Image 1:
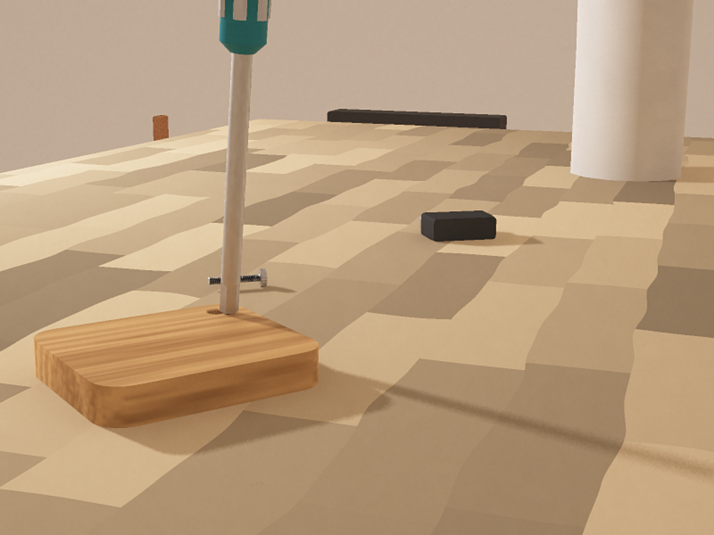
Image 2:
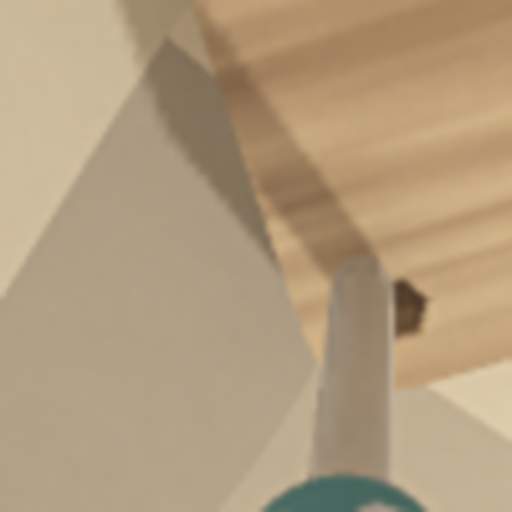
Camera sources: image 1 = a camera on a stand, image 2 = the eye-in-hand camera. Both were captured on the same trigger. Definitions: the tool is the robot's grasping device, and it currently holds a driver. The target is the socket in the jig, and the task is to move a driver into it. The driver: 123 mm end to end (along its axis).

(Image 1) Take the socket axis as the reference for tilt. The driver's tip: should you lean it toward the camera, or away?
toward
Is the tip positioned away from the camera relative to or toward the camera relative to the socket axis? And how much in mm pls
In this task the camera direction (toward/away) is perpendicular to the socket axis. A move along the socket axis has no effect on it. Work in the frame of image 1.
toward, 2.5 mm
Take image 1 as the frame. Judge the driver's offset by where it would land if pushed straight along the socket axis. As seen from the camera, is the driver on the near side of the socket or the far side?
near
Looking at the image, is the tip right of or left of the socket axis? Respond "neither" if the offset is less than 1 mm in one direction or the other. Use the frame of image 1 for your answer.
right
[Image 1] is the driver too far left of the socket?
no
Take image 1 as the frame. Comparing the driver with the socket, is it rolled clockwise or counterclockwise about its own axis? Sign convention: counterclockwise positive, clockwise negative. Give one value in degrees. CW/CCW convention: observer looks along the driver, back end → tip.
-18
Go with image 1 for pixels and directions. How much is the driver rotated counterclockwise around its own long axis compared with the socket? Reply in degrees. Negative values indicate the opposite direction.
-18
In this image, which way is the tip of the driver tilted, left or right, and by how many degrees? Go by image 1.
Left, 4 degrees
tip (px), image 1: (228, 311)
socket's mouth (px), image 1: (216, 311)
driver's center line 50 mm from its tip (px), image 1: (236, 157)
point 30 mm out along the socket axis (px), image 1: (214, 217)
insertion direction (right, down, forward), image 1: [-0.01, 0.97, 0.23]
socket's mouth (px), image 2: (395, 310)
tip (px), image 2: (362, 282)
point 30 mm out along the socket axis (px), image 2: (408, 437)
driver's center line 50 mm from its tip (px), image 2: (353, 424)
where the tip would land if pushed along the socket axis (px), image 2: (362, 280)
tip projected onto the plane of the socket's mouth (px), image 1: (229, 313)
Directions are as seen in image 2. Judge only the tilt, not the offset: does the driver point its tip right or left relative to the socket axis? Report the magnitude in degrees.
right, 1°
